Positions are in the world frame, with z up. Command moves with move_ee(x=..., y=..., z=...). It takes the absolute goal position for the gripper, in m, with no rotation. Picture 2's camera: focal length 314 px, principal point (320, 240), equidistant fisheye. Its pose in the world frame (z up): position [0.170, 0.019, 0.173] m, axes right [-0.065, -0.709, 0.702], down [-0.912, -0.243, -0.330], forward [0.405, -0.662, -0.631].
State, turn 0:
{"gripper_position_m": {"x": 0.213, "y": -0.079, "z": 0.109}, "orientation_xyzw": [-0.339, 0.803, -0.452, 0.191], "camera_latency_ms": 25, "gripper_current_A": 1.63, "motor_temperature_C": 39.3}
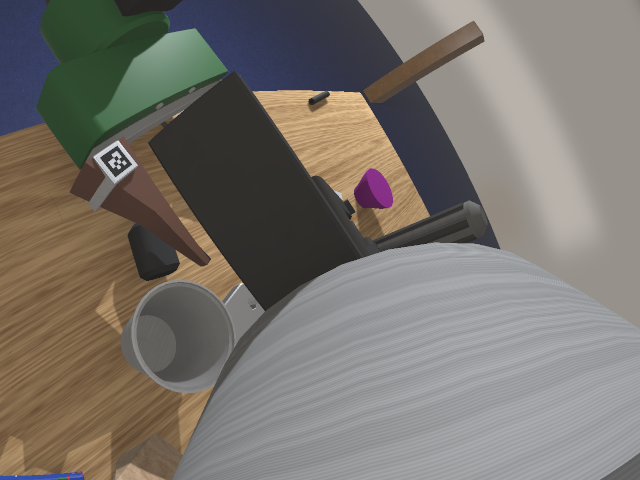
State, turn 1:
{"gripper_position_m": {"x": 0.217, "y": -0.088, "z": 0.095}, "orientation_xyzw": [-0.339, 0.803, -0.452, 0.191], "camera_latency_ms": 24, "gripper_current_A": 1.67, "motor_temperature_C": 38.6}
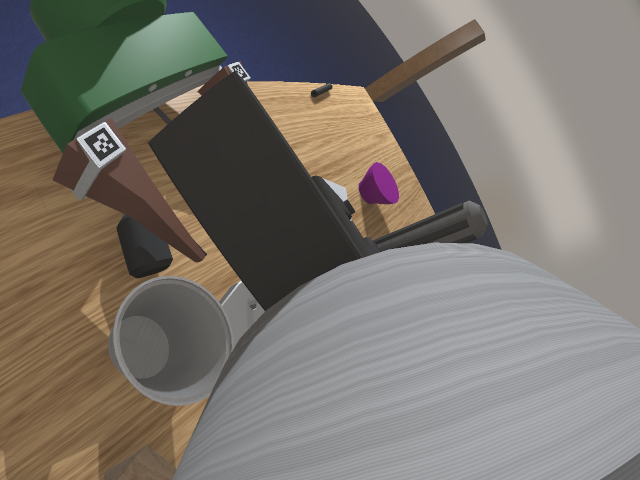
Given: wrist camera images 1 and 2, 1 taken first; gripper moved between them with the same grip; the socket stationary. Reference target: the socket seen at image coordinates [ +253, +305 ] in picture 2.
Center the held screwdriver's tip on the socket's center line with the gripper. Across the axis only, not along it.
move_ee(x=0.215, y=-0.091, z=0.095)
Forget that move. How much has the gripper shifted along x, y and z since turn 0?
{"x": 0.004, "y": -0.009, "z": -0.014}
